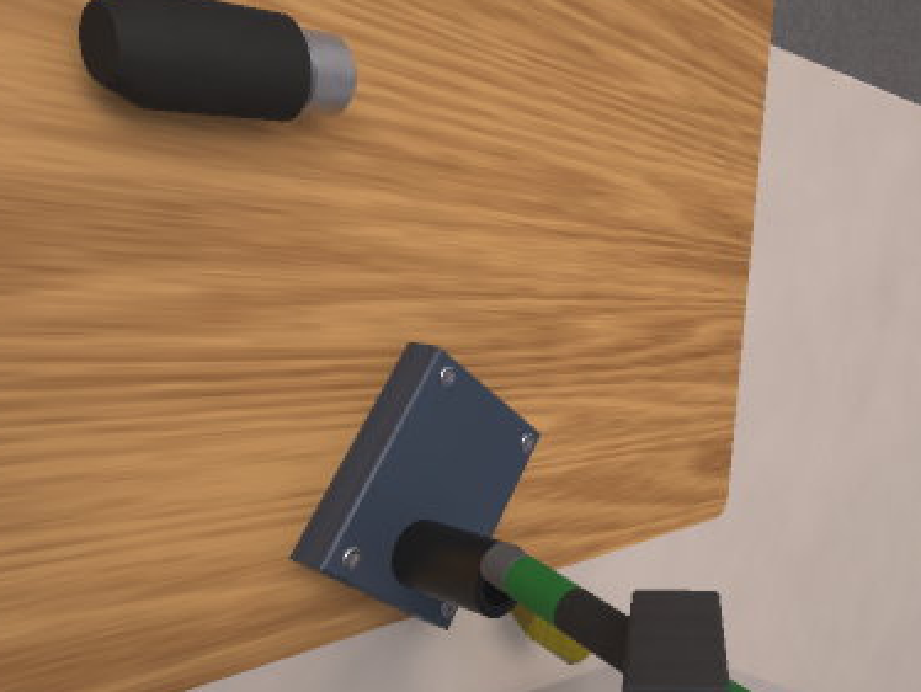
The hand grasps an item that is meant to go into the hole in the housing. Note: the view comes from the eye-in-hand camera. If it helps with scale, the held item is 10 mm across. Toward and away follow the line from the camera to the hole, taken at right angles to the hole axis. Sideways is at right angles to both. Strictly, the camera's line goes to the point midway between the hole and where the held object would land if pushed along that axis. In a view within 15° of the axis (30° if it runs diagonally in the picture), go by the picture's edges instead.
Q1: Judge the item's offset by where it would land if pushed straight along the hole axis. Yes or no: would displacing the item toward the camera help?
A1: No

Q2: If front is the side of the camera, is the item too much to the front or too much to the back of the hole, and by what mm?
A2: Too much to the front, 7.2 mm.

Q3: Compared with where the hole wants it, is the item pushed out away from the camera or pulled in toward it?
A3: Pulled in

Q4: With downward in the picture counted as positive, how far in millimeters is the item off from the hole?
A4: -4.1 mm

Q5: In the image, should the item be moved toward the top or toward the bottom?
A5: Bottom

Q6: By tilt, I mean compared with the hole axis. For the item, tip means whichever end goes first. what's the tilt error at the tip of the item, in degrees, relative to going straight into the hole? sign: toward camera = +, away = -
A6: -7°

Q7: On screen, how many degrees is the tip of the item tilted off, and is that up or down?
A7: 10°, up
